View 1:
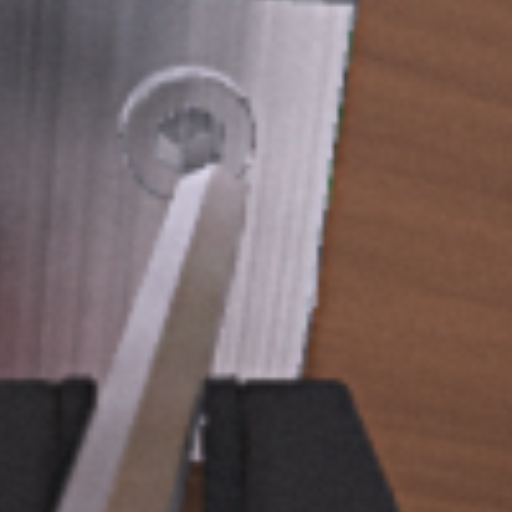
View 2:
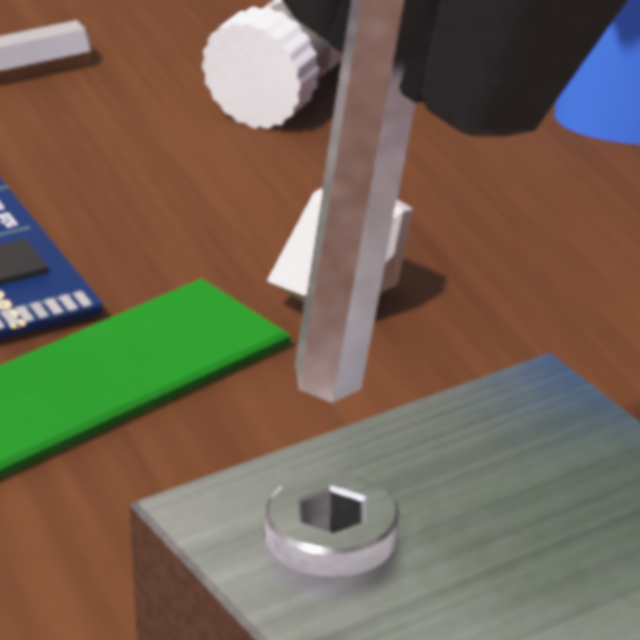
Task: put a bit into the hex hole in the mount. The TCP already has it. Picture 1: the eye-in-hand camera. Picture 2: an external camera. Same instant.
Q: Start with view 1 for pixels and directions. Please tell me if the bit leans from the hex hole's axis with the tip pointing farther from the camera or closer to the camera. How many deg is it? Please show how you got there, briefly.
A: Tip at (213, 197)
30 mm back along its center line: (168, 350)
If it were straight, that would be at (266, 365)
The difference has a component of 37.1 px closer to the camera
At about 12.48 px/mm, that's 37.1 / 12.48 = 3.0 mm
Its back end leans asin(3.0 / 30) = 6° that way, so its tip points farther from the camera
Answer: Farther, 6 deg

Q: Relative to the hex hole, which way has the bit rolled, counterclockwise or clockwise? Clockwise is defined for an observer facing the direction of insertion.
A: Counterclockwise
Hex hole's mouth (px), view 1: (189, 141)
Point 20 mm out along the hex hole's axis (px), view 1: (214, 224)
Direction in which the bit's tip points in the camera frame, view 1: [0.14, -0.32, 0.94]
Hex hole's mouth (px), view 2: (332, 509)
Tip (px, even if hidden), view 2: (327, 379)
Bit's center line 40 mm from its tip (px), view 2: (387, 31)
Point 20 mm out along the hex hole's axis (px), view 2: (335, 337)
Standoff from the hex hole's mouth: 15.3 mm
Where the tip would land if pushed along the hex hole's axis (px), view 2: (325, 508)
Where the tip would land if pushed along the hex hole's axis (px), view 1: (194, 136)
